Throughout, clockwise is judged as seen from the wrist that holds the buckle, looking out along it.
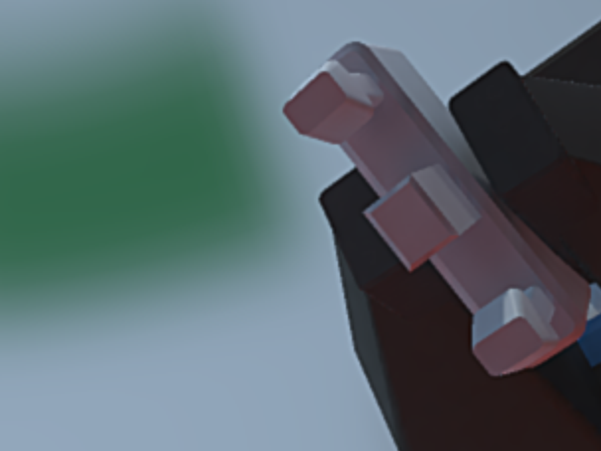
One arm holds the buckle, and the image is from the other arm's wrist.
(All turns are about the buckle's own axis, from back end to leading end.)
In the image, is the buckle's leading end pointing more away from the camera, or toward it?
toward

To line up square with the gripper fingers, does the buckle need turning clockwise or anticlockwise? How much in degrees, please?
anticlockwise, 4°
